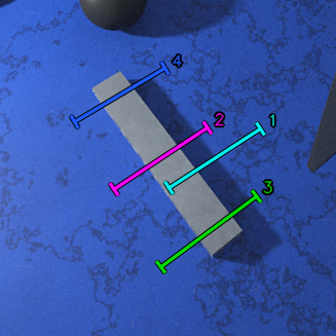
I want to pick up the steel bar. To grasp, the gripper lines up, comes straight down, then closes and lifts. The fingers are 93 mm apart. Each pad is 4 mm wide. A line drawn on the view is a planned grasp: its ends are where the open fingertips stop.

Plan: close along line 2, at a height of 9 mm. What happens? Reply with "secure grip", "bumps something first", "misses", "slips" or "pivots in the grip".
secure grip
